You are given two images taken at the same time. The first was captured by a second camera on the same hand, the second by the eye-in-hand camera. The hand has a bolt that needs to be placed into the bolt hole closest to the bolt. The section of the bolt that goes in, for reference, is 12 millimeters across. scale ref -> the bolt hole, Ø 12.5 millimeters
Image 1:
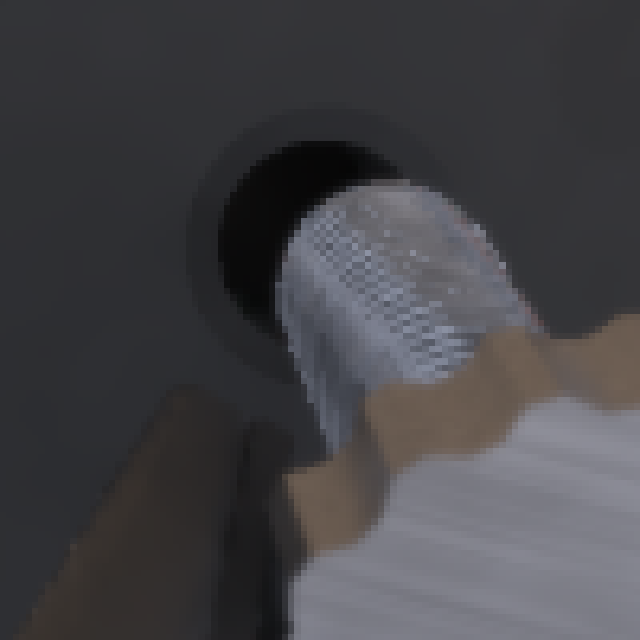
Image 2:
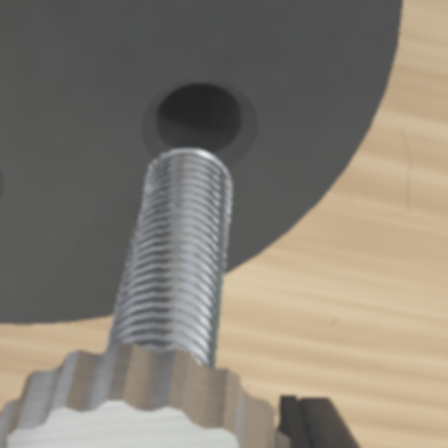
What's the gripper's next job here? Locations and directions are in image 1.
Tilt the bolt's tail end 2° left and 11° toward the top of the picture, pivoting on its leading end. Shift the bolt 2 mm left and 1 mm toward the top of the picture. Then slide it straight in.
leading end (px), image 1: (384, 282)
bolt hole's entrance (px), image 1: (327, 247)
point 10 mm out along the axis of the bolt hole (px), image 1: (342, 260)
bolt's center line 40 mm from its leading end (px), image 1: (519, 545)
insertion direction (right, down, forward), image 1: [-0.17, -0.07, 0.98]
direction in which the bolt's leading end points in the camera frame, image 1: [-0.20, -0.26, 0.94]
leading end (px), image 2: (188, 185)
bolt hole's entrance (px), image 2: (199, 128)
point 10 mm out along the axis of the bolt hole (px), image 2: (204, 170)
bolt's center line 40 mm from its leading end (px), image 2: (158, 369)
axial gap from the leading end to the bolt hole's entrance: 13 mm
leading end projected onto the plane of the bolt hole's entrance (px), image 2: (183, 129)
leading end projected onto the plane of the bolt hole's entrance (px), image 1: (361, 265)
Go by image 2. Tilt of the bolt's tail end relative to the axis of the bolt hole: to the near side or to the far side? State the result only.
near side
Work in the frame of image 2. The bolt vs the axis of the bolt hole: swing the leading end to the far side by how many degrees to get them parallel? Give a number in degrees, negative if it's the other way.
-9
